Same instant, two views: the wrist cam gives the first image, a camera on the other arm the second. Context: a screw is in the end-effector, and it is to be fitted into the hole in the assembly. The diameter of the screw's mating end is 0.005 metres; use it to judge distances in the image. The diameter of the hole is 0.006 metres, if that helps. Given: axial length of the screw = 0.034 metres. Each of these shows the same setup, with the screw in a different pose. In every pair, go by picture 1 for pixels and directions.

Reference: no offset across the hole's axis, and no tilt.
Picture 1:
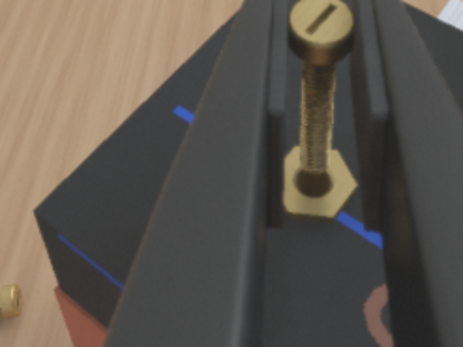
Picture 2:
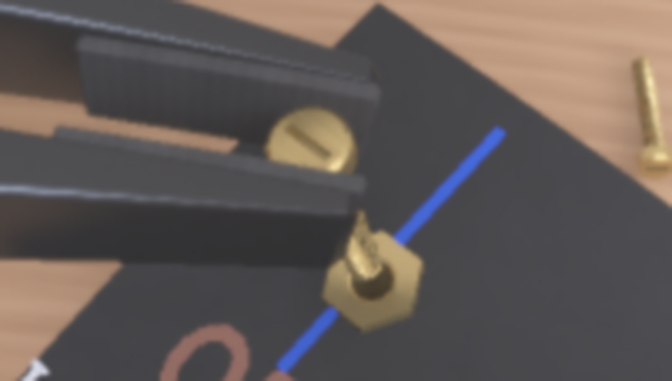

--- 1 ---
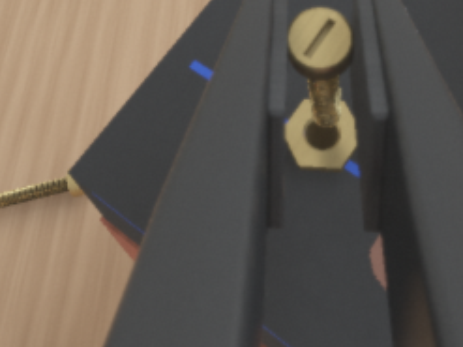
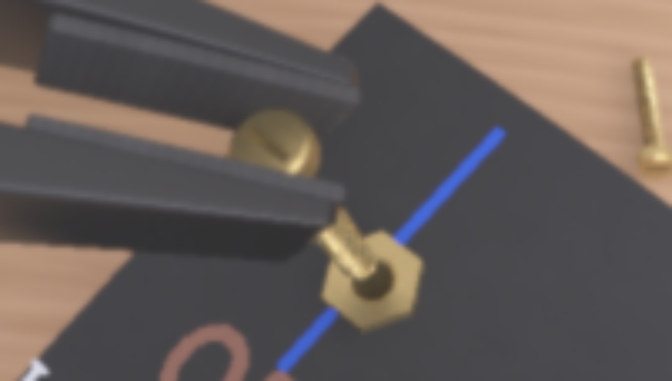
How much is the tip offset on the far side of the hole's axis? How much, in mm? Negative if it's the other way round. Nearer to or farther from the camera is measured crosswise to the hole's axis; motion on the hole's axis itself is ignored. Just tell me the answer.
0
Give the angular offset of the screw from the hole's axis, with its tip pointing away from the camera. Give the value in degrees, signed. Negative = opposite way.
6
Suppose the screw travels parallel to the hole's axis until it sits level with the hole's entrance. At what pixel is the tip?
(328, 133)

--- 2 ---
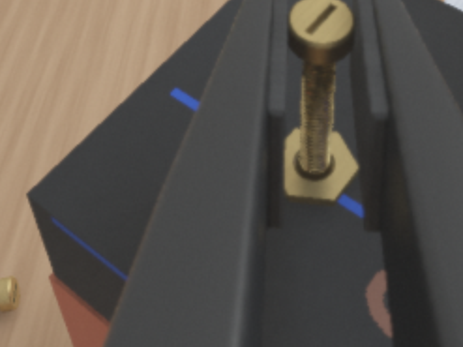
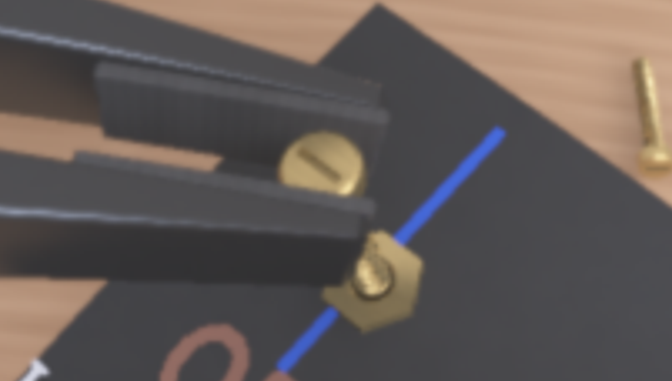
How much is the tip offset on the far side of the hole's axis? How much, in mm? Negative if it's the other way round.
0
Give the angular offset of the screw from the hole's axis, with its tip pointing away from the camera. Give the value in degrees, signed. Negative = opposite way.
0
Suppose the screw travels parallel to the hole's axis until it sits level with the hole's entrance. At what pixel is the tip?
(314, 161)

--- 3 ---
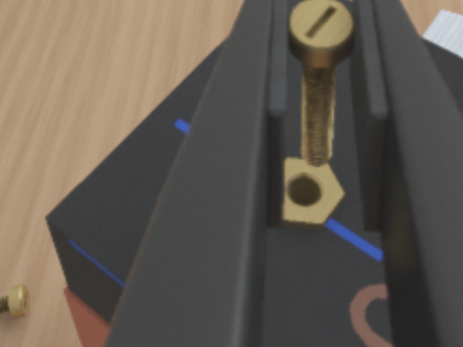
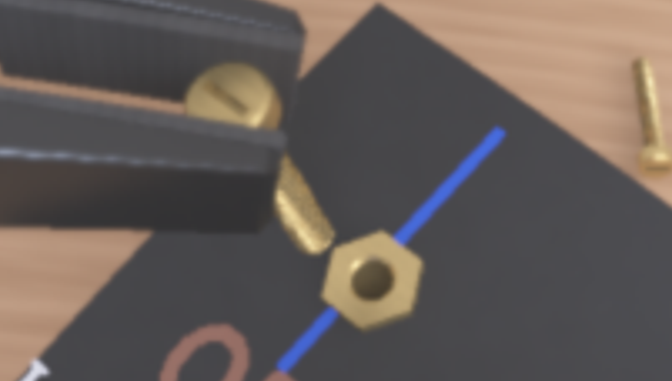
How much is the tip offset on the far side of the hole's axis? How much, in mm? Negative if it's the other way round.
-4
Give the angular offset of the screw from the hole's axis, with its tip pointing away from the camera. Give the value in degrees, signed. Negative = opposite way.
3
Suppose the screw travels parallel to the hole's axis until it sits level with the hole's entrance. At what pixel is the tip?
(313, 210)
